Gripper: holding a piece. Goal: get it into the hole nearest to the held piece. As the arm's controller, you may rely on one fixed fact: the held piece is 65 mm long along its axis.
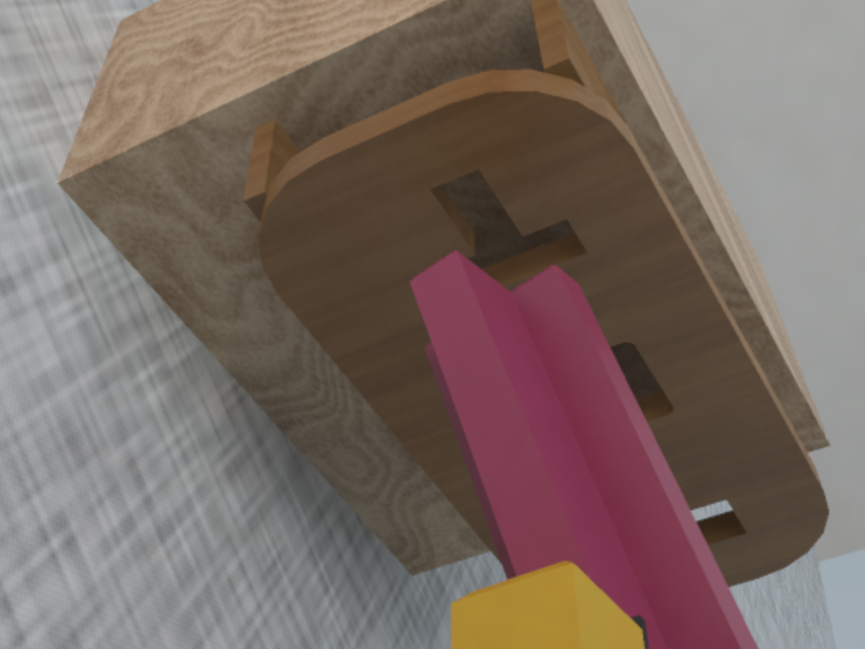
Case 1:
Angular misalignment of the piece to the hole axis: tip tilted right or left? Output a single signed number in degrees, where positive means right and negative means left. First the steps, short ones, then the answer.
Tip at (473, 292)
20 mm back along its center line: (544, 467)
If it were straight, that would be at (486, 452)
The difference has a component of 57.9 px right
At about 11.12 px/mm, that's 57.9 / 11.12 = 5.2 mm
Its rear end leans asin(5.2 / 20) = 15° that way, so its tip points left
Answer: -15

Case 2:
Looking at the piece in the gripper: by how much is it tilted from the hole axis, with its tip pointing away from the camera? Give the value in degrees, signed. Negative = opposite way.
-12

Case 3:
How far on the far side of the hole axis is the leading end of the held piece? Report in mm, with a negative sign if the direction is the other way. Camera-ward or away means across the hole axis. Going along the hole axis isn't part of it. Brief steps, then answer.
Tip at (473, 292), hole at (488, 230)
Gap along the axis ≈ 13.5 mm
Pushed straight in, it lands at (466, 207)
Its miss has a component of 24.4 px closer to the camera
Scale that way ≈ 6.64 px/mm
Offset = 24.4 / 6.64 = 3.7 mm
Answer: -3.7

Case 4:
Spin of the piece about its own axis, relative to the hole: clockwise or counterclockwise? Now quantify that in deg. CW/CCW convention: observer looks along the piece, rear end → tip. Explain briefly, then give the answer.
Across its tip, its midline runs from (413, 331) to (536, 252)
Matched to the hole, that would run from (408, 328) to (539, 256)
So it's rolled about 7° counterclockwise
Answer: 7° counterclockwise
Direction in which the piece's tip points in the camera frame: [-0.26, -0.65, 0.71]
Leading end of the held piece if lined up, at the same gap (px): (496, 316)
